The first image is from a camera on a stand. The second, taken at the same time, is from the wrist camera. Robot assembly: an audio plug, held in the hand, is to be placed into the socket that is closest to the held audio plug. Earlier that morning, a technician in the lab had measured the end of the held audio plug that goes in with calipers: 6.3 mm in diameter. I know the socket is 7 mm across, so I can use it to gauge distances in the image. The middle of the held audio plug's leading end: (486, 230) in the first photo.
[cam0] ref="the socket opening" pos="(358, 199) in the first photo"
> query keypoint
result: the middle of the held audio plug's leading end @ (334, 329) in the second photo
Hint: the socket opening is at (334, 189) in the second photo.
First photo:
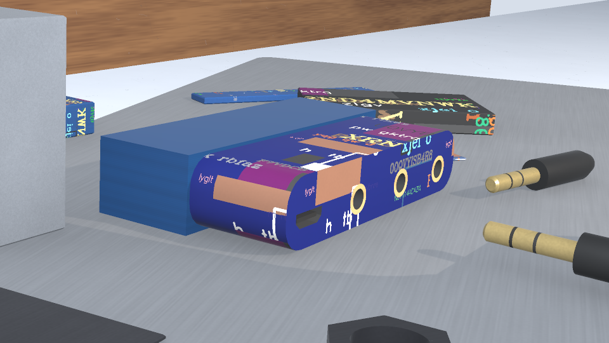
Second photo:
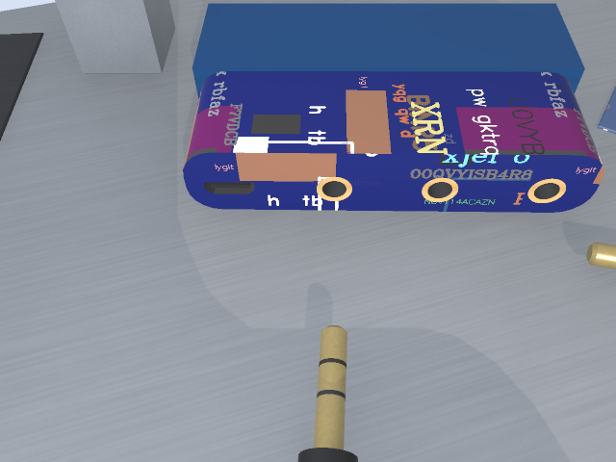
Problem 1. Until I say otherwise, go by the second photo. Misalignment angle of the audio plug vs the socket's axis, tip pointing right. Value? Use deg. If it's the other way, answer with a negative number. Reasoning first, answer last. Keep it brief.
Tip at (334, 329)
20 mm back along its center line: (330, 410)
If it were straight, that would be at (334, 410)
The difference has a component of 4.0 px left
At about 4.57 px/mm, that's 4.0 / 4.57 = 0.9 mm
Its back end leans asin(0.9 / 20) = 3° that way, so its tip points right
Answer: 3
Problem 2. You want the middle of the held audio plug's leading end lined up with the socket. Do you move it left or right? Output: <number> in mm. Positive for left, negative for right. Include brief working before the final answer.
Tip at (334, 329), socket at (334, 189)
Gap along the axis ≈ 45.1 mm
Pushed straight in, it lands at (334, 191)
Its miss has a component of 0.1 px right
Scale that way ≈ 3.47 px/mm
Offset = 0.1 / 3.47 = 0.0 mm
Answer: 0.0
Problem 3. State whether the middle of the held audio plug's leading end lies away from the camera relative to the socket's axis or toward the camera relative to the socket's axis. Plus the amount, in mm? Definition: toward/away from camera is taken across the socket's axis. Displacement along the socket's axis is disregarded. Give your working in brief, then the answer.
The second photo: tip at (334, 329), socket at (334, 189)
The first photo: tip at (486, 230), socket at (358, 199)
Let g be the gap along the axis, d the offset away from the second photo's camera, and s the offset to the right in the second photo
s ≈ 0.0 mm
In the second photo it looks 33.7 mm out along the axis: 0.74 g + 0.68 d = 33.7
In the first photo it looks 0.8 mm across the axis (down is positive): 0.95 d - 0.31 s = 0.8
Solving: g = 44.8 mm, d = 0.8 mm
Answer: 0.8 mm away
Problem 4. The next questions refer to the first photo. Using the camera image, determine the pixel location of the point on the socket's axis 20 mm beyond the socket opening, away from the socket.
(412, 211)
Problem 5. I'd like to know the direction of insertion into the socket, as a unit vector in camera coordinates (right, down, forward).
[-0.84, -0.18, 0.51]
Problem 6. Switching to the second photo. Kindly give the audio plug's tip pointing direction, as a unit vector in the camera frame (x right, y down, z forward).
[0.07, -0.78, 0.62]
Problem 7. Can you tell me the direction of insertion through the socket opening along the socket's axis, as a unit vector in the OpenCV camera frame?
[0.03, -0.78, 0.62]
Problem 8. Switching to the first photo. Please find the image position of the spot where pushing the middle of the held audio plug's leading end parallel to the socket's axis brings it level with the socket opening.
(358, 201)
